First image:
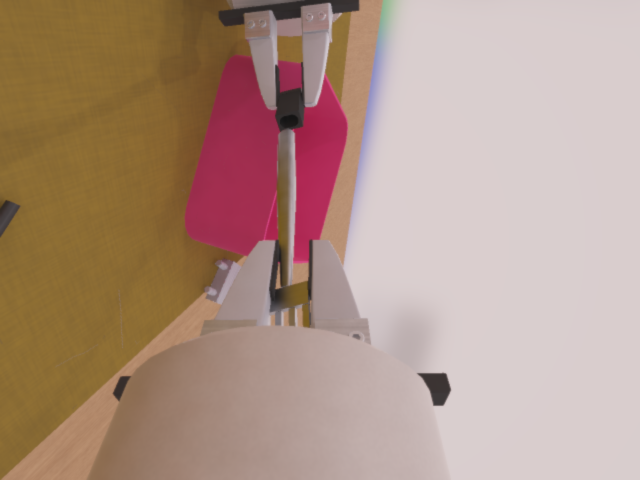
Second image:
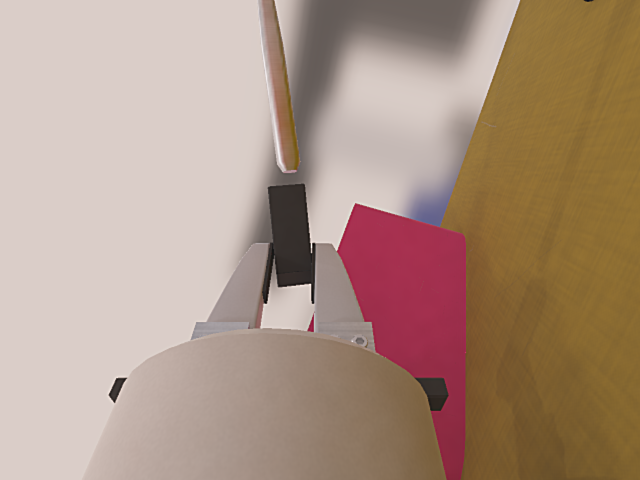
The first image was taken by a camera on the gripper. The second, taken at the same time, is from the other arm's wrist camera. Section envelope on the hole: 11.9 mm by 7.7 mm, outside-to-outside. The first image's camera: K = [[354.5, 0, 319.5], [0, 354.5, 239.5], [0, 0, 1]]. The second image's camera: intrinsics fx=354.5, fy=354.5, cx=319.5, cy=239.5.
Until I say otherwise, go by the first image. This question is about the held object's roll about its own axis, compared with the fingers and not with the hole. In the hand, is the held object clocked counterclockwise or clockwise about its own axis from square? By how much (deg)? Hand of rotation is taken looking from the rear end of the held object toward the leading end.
19° counterclockwise

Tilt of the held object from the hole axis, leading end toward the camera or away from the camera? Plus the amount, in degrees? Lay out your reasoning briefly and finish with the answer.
Leading end at (286, 131)
50 mm back along its center line: (286, 182)
If it were straight, that would be at (279, 173)
The difference has a component of 7.2 px away from the camera
At about 1.68 px/mm, that's 7.2 / 1.68 = 4.3 mm
Its rear end leans asin(4.3 / 50) = 5° that way, so its leading end points toward the camera
=> 5° toward

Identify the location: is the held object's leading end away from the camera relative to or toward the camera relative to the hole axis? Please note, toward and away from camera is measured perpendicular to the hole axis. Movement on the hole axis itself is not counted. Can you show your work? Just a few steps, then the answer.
The first image: leading end at (286, 131), hole at (289, 121)
The second image: leading end at (290, 171), hole at (286, 186)
Let g be the gap along the axis, d the offset away from the first image's camera, and s the offset to the right in the first image
s ≈ -0.9 mm
In the first image it looks 6.4 mm out along the axis: 0.39 g + 0.92 d = 6.4
In the second image it looks 6.4 mm out along the axis: 0.99 g - 0.13 d - 0.06 s = 6.4
Solving: g = 6.9 mm, d = 4.0 mm
=> Away

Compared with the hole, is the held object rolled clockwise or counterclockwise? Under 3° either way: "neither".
Counterclockwise
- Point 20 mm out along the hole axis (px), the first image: (287, 135)
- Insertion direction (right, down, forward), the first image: [0.00, -0.66, 0.75]
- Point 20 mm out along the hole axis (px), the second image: (281, 140)
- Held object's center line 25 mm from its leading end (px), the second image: (282, 117)
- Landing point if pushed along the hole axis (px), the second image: (291, 187)
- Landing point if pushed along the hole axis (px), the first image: (286, 127)

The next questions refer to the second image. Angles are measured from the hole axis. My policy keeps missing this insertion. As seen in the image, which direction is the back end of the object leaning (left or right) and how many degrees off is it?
Left, 2 degrees
